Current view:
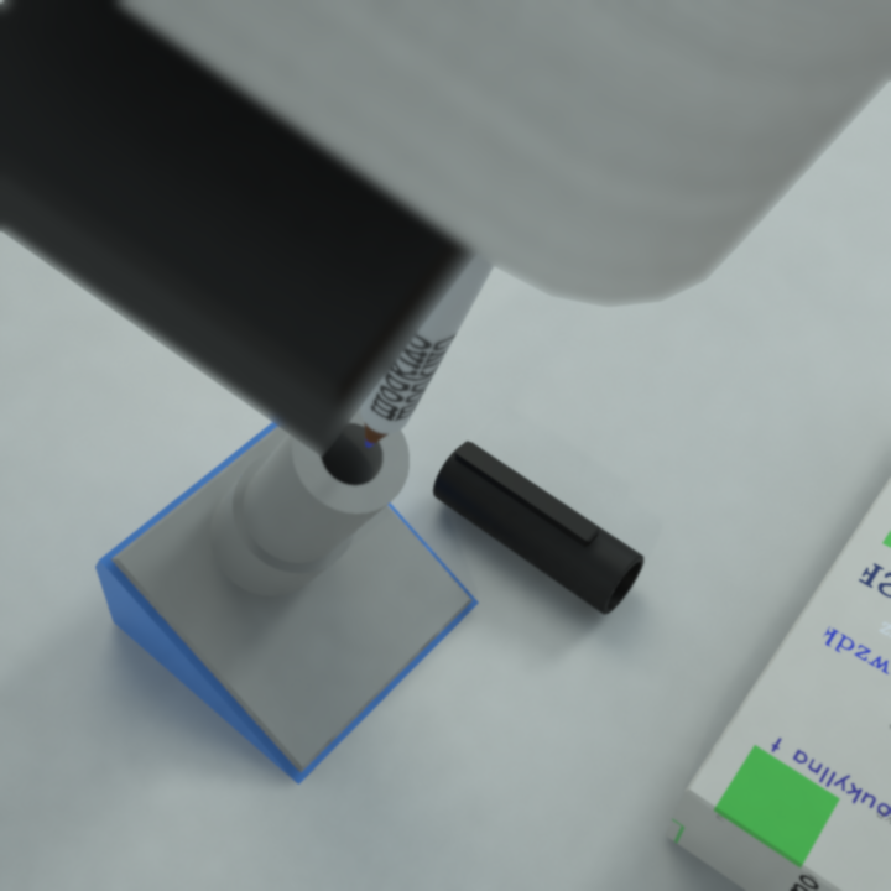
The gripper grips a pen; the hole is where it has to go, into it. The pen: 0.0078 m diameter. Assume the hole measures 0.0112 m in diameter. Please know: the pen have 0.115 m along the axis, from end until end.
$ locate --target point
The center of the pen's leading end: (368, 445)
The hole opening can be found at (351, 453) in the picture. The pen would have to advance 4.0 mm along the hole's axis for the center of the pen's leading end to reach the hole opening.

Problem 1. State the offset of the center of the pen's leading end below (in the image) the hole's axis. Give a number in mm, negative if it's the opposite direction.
-0.3
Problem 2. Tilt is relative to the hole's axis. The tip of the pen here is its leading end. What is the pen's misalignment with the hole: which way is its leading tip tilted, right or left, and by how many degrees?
Right, 10 degrees
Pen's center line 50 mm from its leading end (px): (429, 320)
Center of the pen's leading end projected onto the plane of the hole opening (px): (360, 453)
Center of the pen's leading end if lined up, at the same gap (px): (359, 446)
